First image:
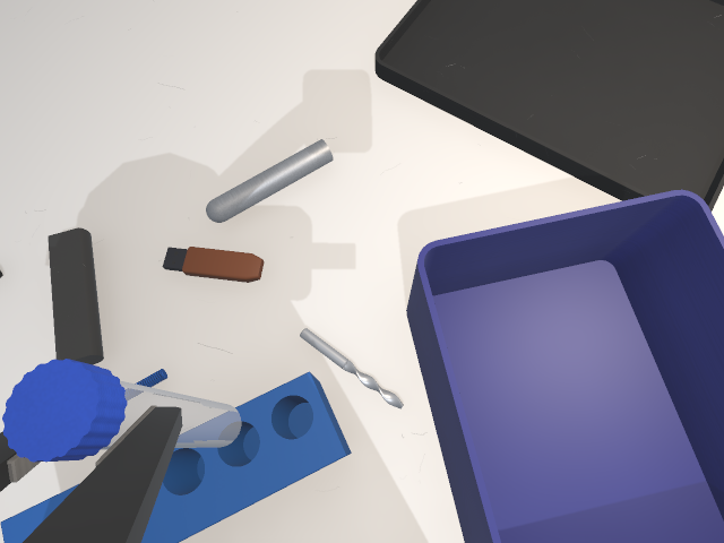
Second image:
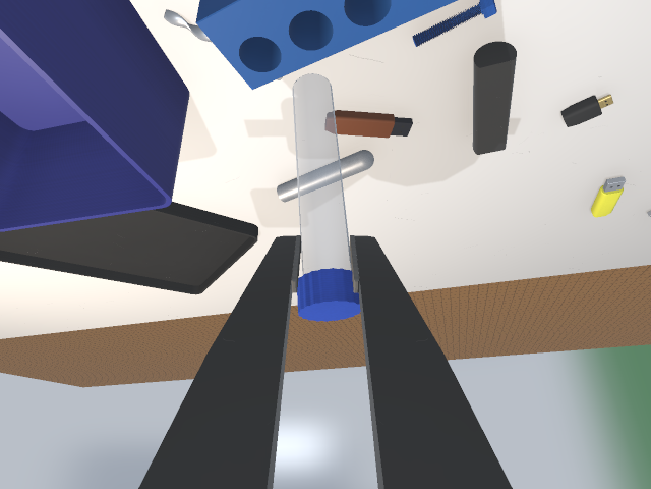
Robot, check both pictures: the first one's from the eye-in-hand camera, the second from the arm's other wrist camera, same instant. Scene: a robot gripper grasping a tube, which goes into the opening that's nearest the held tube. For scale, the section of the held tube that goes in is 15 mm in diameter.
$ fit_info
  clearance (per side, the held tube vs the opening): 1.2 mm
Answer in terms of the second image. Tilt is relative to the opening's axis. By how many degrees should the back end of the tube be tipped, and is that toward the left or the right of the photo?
3.1°, toward the left.

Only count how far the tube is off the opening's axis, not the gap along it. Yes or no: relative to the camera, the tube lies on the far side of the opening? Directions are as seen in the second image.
Yes

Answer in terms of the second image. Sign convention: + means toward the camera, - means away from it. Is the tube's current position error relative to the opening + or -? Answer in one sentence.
The error is -.
